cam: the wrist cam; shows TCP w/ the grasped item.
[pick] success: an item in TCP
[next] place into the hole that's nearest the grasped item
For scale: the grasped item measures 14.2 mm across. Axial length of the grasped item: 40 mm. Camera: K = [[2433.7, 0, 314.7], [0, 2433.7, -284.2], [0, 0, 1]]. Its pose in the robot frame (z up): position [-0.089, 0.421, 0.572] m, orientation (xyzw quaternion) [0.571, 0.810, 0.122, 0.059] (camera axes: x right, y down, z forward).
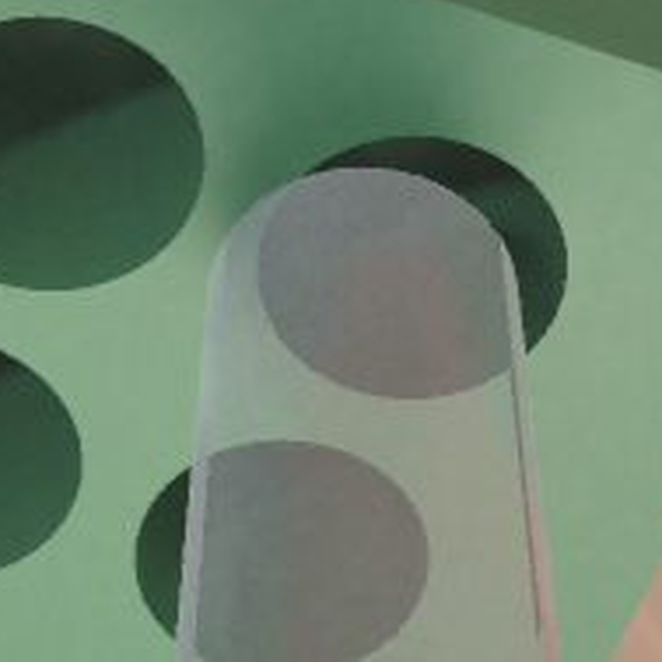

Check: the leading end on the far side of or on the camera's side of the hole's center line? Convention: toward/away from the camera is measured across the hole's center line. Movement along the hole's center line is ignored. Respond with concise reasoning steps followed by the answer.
Leading end at (362, 289), hole at (412, 270)
Gap along the axis ≈ 3.9 mm
Pushed straight in, it lands at (360, 241)
Its miss has a component of 32.3 px towards the camera
Scale that way ≈ 17.82 px/mm
Offset = 32.3 / 17.82 = 1.8 mm
So: Camera's side
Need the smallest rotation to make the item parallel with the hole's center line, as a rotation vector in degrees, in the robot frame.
[-1, 0, 0]
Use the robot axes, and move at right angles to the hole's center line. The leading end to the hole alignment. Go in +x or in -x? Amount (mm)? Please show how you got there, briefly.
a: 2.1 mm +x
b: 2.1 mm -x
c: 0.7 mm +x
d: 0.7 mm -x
Move right ≈ 2.4 mm, along [-0.40, 0.92, 0.04]
Move away from the camera ≈ 1.8 mm, along [0.91, 0.40, -0.10]
x: 2.4 × -0.4 + 1.8 × 0.91 = 0.7 mm
So: c
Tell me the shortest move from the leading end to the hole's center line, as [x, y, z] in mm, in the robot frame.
[0.7, 2.9, -0.1]
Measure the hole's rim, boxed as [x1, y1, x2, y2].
[257, 136, 567, 399]
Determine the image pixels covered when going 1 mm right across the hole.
20.9
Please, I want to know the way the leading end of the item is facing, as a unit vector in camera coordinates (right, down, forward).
[0.01, -0.36, 0.93]
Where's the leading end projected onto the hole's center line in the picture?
(416, 319)
